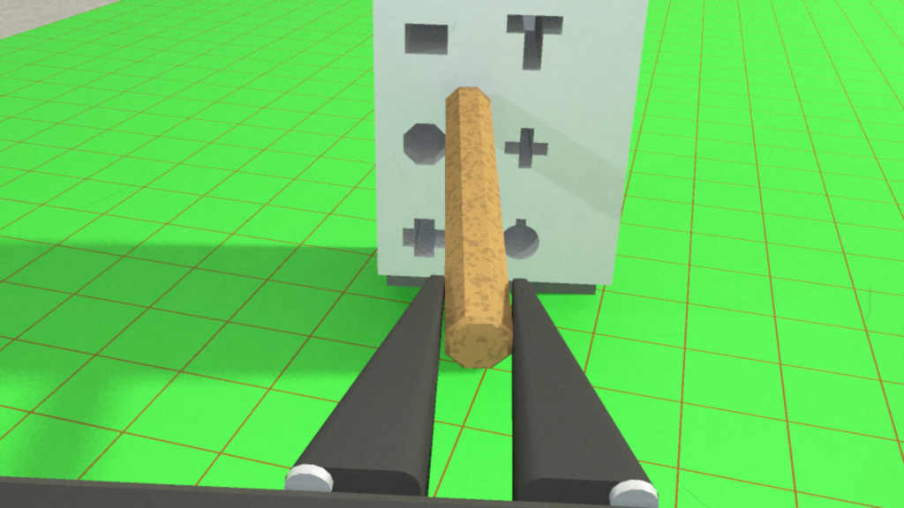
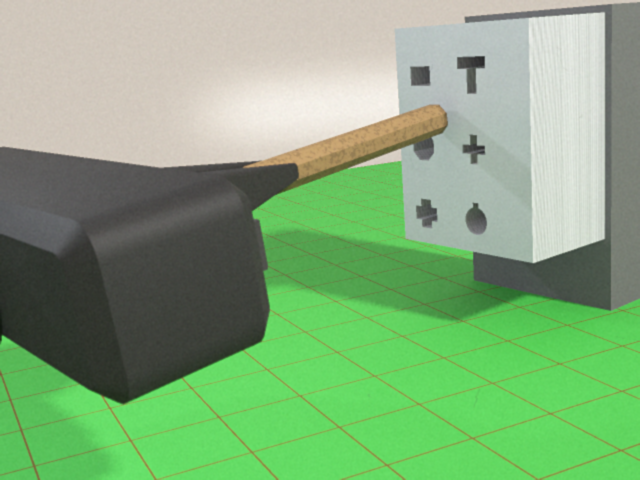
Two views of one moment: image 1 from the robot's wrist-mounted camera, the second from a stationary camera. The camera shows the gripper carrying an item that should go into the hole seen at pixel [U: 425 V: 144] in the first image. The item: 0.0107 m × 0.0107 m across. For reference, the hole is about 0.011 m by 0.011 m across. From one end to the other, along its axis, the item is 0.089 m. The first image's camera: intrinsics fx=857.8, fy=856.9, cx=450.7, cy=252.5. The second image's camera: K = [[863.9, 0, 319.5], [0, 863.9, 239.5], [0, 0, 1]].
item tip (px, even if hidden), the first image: [467, 106]
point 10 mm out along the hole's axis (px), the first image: [422, 159]
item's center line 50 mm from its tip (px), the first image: [472, 215]
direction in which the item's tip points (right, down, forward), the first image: [0.00, -0.56, 0.83]
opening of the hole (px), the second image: [423, 146]
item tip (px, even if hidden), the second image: [437, 118]
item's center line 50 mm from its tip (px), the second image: [340, 152]
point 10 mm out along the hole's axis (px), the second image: [404, 149]
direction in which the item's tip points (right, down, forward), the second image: [0.73, -0.31, 0.60]
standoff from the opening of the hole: 2 mm
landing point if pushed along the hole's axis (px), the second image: [442, 117]
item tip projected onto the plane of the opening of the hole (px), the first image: [467, 103]
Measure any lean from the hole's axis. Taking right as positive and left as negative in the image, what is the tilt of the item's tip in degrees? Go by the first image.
-4°
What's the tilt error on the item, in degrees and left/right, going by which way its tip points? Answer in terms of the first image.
4° left
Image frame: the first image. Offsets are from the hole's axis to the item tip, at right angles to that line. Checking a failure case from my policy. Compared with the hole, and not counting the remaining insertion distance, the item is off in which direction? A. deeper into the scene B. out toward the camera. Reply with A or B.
B
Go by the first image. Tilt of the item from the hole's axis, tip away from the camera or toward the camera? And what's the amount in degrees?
toward, 6 degrees
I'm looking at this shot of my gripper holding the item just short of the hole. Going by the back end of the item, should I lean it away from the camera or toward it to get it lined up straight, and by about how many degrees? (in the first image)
Toward the camera, 6°
